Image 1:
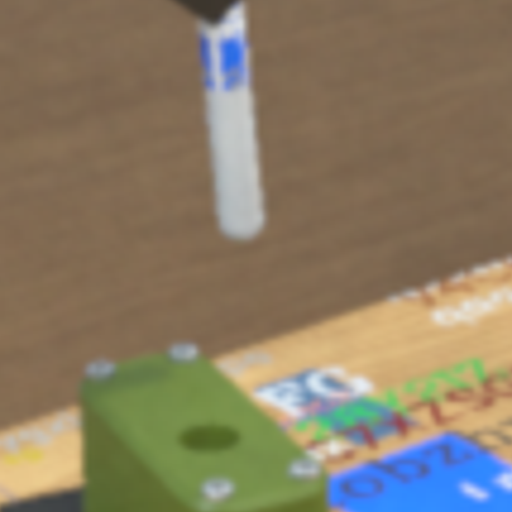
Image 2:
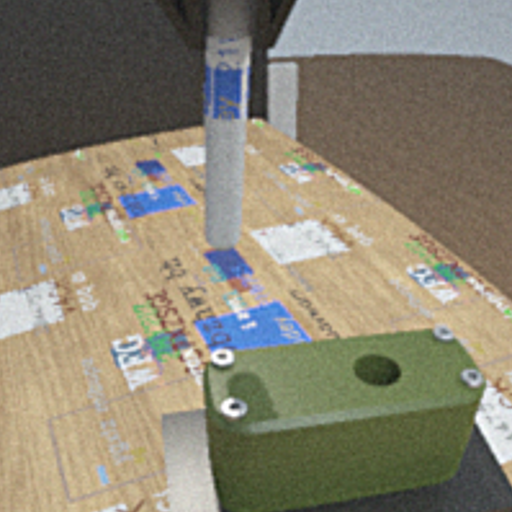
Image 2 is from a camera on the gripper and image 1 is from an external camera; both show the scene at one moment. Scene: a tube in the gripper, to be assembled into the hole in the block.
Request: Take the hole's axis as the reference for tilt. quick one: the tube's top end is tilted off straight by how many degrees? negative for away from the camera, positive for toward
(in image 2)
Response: +4°
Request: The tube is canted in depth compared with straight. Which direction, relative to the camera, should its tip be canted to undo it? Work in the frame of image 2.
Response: Toward the camera
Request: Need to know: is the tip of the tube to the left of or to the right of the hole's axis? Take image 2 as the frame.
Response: left
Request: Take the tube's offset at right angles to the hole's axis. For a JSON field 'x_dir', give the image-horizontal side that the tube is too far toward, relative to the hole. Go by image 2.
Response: left
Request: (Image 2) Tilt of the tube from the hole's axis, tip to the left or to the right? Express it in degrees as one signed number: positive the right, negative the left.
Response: -4
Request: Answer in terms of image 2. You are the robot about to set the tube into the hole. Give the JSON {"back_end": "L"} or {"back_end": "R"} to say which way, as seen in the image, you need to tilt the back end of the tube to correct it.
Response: {"back_end": "L"}
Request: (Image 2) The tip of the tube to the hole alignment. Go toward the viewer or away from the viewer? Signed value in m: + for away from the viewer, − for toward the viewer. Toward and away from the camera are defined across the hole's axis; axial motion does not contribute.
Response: -0.012
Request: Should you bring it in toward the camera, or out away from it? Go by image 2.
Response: In toward the camera
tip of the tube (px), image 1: [242, 238]
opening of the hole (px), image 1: [209, 438]
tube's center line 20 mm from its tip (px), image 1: [233, 143]
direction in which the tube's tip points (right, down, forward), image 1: [0.08, 0.92, 0.39]
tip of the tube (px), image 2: [222, 247]
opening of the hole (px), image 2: [377, 370]
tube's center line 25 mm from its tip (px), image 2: [224, 147]
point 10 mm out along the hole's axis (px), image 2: [382, 336]
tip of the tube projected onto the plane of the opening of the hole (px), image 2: [225, 329]
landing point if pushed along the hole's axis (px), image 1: [246, 350]
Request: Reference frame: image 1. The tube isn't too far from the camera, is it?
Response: Yes, it is.
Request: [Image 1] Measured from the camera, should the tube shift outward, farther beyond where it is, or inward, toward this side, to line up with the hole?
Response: Inward
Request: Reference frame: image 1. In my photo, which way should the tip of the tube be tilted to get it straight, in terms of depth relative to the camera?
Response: Toward the camera
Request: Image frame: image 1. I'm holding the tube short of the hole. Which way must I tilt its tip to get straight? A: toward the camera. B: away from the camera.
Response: A
